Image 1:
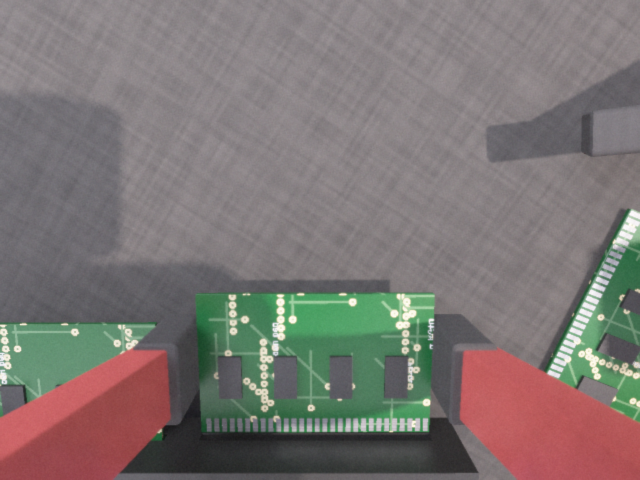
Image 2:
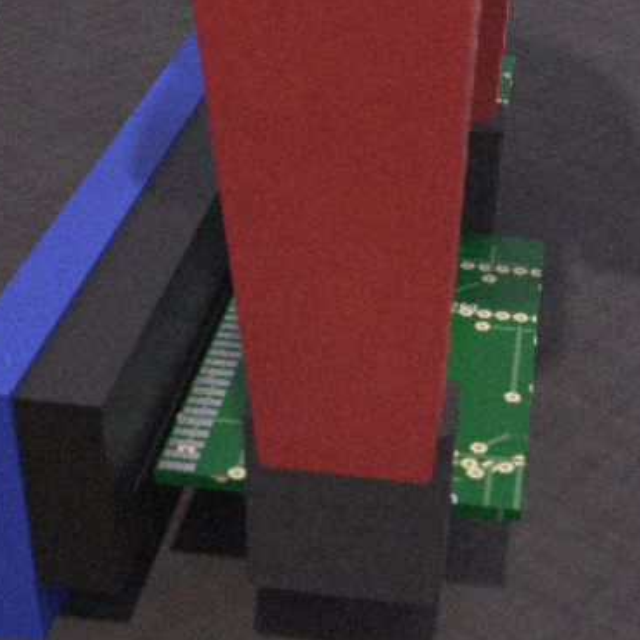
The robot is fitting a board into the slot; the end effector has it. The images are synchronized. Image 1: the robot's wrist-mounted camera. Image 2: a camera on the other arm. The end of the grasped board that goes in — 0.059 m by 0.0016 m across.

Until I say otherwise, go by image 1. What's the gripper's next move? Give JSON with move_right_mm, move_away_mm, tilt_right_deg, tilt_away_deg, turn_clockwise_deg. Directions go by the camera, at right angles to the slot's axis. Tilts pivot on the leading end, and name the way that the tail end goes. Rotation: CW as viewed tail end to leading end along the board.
{"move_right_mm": 0.1, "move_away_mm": 0.2, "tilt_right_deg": 0, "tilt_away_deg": 0, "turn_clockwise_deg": 0}
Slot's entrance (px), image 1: (315, 436)
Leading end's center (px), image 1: (315, 430)
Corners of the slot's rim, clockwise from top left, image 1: (202, 433), (428, 433), (431, 439), (200, 440)
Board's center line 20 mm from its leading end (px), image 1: (315, 358)
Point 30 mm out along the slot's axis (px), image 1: (315, 327)
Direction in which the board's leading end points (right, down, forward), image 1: [0.00, 0.99, 0.15]
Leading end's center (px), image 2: (219, 329)
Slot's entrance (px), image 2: (204, 329)
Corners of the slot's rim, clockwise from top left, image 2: (256, 208), (256, 227), (134, 490), (133, 468)
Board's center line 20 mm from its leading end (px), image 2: (387, 346)
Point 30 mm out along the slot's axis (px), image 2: (457, 356)
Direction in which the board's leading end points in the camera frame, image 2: [-0.99, -0.11, 0.06]
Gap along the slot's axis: 1.8 mm
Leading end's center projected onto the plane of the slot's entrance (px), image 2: (204, 327)
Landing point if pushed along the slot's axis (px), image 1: (315, 437)
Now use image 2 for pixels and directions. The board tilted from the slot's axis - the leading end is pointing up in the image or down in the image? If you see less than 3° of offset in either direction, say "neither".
neither
